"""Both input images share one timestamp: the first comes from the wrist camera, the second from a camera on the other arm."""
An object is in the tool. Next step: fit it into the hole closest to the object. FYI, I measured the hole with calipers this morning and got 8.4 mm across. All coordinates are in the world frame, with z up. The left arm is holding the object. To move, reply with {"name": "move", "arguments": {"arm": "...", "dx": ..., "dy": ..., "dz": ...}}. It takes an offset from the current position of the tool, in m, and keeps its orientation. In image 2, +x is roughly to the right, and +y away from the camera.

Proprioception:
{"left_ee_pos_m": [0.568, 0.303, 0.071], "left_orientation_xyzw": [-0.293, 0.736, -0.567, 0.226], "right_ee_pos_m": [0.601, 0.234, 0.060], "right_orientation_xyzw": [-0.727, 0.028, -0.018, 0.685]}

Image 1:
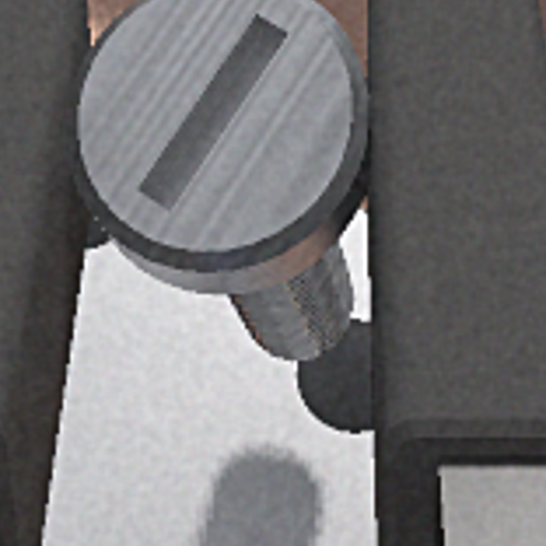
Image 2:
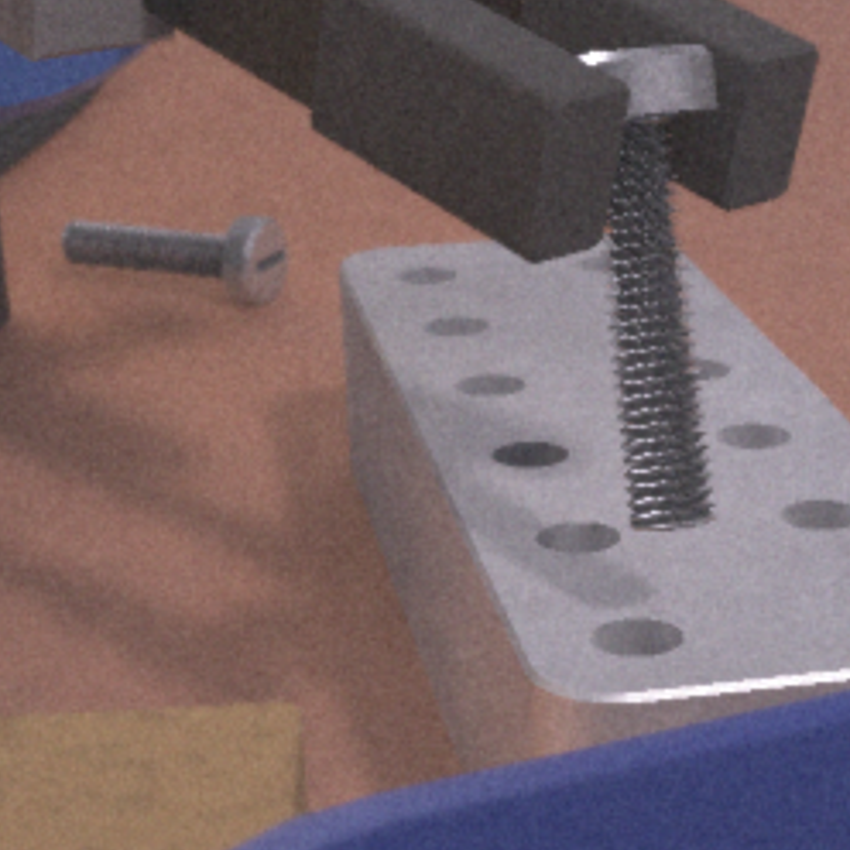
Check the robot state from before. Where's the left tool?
[0.568, 0.303, 0.071]

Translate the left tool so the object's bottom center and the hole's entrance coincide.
{"name": "move", "arguments": {"arm": "left", "dx": -0.003, "dy": -0.002, "dz": -0.010}}

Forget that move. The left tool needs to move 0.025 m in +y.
{"name": "move", "arguments": {"arm": "left", "dx": 0.000, "dy": 0.025, "dz": 0.000}}
